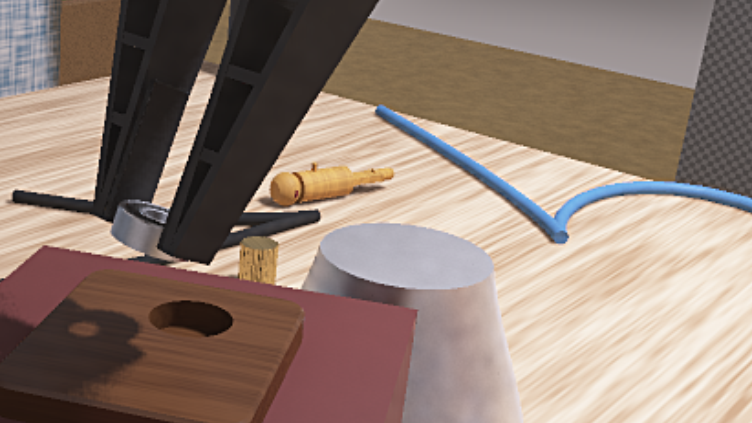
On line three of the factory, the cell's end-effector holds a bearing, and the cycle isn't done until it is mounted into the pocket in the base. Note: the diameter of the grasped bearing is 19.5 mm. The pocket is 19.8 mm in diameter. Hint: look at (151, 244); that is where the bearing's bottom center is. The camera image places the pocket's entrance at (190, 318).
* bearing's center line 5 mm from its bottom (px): (158, 223)
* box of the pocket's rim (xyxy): [148, 300, 232, 337]
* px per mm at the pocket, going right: 4.3
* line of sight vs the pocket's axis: 64.5°
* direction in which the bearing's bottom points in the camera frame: [-0.33, 0.91, 0.25]
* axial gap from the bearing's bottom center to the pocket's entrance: 19.5 mm
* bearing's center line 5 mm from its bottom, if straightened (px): (152, 223)
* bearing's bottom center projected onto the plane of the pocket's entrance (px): (147, 322)
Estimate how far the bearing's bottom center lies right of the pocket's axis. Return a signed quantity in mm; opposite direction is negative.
-9.9
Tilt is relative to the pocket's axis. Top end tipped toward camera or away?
away
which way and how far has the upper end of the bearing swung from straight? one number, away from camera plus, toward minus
+6.6°
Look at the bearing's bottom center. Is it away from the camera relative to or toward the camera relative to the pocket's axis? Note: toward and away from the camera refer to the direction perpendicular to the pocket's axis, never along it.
toward
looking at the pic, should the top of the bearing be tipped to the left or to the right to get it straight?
left
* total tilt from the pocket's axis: 16.5°
